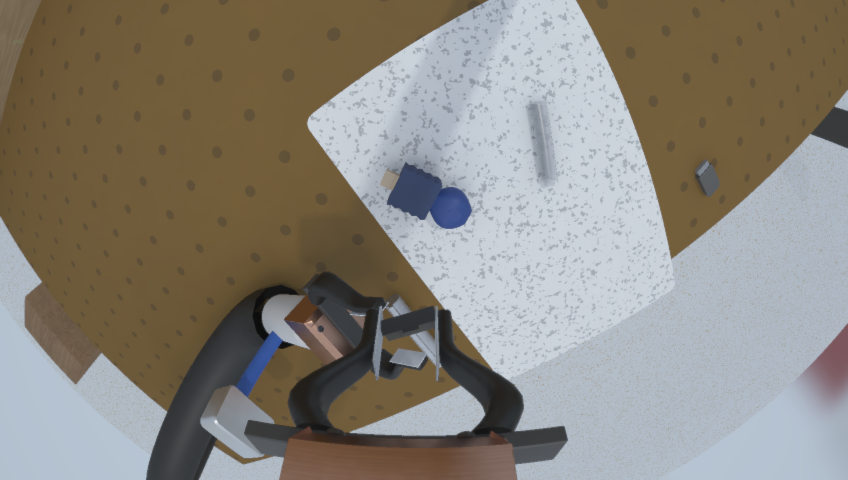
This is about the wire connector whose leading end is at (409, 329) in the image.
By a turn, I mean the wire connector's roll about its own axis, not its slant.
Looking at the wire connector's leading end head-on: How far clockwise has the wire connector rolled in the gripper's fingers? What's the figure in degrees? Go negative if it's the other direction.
17
